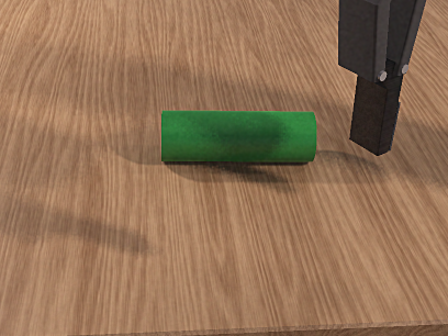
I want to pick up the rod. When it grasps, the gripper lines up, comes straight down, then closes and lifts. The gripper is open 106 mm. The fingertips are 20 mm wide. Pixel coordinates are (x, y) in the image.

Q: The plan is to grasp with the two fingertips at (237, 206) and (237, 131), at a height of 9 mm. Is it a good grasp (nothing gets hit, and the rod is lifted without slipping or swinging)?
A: Yes.
